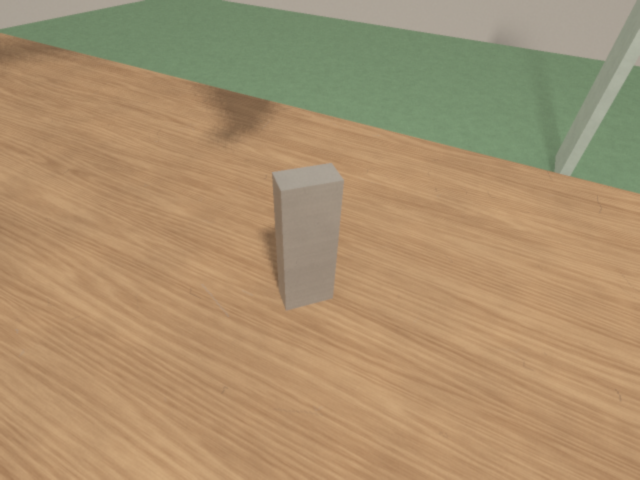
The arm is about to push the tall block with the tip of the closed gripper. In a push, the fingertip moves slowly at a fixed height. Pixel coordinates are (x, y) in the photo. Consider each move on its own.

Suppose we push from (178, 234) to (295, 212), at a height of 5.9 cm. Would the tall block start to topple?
Yes.

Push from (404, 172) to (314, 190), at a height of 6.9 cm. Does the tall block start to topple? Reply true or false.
true
